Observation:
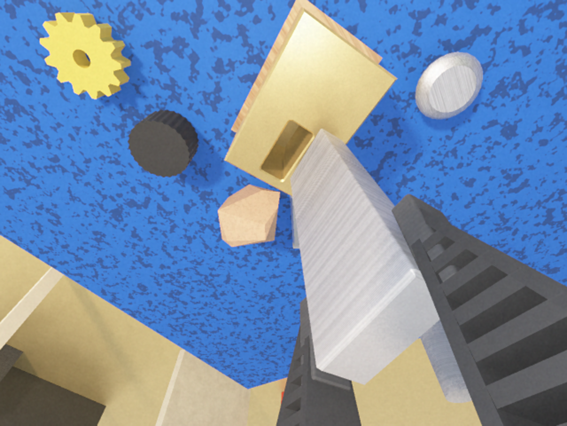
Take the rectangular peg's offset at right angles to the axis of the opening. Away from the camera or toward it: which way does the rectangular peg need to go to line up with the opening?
toward

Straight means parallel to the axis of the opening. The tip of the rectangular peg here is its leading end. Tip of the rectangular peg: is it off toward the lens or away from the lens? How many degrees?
Away from the lens, 7°

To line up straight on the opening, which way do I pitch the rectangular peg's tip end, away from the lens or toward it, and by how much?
Toward the lens, 7°

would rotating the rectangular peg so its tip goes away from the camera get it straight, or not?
no

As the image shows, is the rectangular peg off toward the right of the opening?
Yes

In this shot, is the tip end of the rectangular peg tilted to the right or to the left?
It's tilted to the left.

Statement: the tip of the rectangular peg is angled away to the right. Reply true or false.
false

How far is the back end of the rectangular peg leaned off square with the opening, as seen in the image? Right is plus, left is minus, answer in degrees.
4°
